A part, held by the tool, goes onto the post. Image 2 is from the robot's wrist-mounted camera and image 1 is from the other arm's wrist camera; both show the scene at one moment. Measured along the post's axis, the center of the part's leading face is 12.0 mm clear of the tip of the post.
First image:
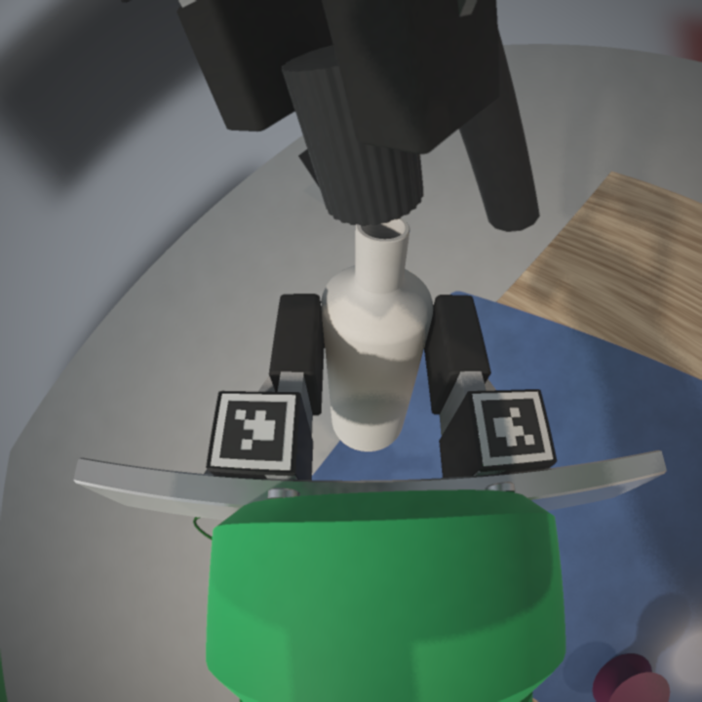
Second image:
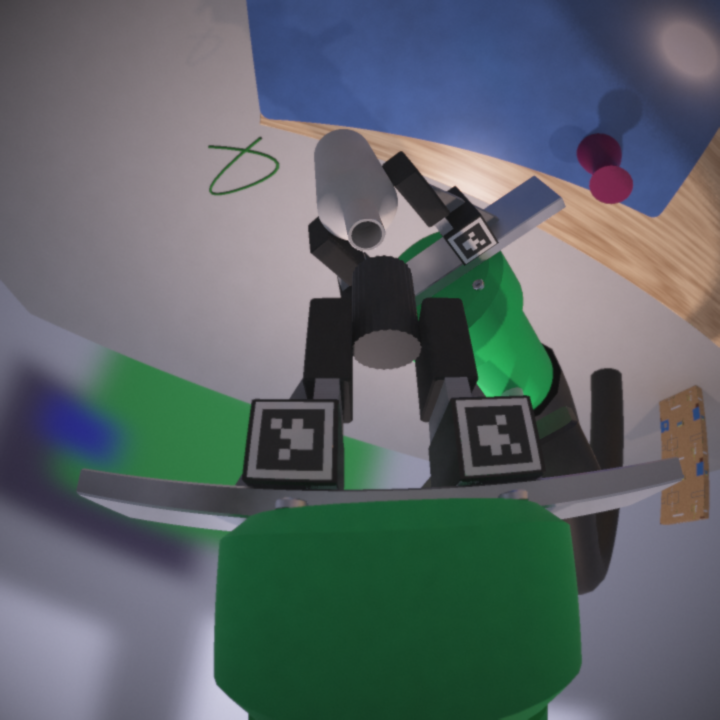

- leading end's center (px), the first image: [374, 195]
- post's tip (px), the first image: [382, 226]
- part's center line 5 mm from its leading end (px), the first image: [369, 171]
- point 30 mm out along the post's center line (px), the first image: [391, 86]
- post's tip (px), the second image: [366, 235]
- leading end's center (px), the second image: [382, 277]
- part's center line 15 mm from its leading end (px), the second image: [384, 317]
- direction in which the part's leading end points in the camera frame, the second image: [-0.01, -0.84, 0.55]
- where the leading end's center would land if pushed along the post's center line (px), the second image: [375, 256]
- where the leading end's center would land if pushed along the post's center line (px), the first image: [371, 248]

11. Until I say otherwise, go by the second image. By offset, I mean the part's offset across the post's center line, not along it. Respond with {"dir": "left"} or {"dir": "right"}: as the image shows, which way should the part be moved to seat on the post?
{"dir": "left"}

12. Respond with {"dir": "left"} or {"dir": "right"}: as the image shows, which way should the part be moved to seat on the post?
{"dir": "left"}

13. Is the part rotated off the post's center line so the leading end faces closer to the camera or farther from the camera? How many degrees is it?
8° closer

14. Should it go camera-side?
Yes.

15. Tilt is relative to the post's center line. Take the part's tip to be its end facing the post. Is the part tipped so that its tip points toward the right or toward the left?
Its tip points toward the right.

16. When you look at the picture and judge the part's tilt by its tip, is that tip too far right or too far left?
The tip is too far right.

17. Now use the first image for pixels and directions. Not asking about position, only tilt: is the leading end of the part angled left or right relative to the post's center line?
right
